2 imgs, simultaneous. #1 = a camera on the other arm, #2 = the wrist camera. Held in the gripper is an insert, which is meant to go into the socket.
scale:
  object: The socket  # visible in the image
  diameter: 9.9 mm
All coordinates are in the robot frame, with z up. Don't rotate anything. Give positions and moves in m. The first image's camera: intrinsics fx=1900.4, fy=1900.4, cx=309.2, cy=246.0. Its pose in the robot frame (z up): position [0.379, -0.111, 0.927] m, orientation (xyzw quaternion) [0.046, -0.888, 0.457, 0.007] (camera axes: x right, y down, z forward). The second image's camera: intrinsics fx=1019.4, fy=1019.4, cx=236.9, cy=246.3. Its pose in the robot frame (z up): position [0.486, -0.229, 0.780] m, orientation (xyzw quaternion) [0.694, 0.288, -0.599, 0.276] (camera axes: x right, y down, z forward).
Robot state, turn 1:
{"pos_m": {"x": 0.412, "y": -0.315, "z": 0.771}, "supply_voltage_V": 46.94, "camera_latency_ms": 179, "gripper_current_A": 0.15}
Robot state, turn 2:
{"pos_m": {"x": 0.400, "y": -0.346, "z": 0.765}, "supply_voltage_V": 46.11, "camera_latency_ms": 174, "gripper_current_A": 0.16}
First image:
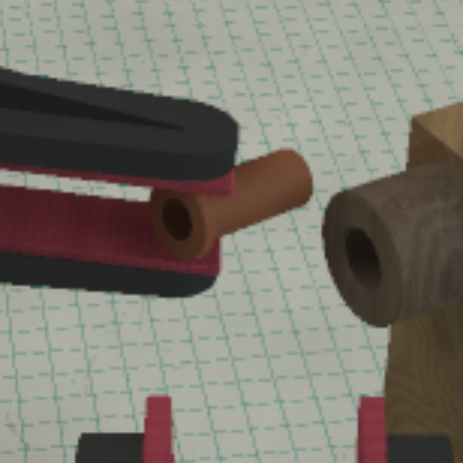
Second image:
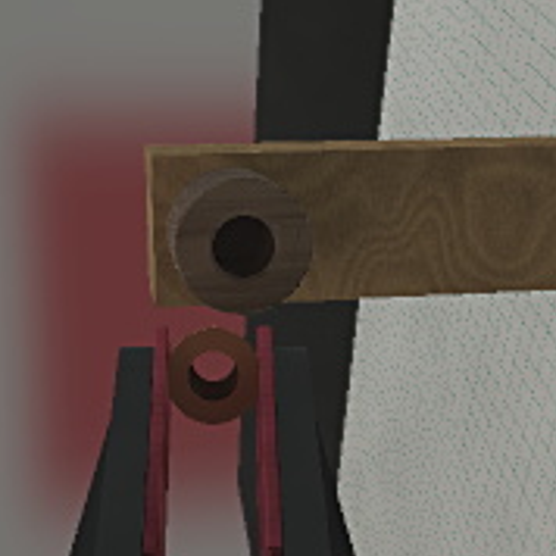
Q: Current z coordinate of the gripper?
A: 0.765

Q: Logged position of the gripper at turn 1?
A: {"x": 0.412, "y": -0.315, "z": 0.771}
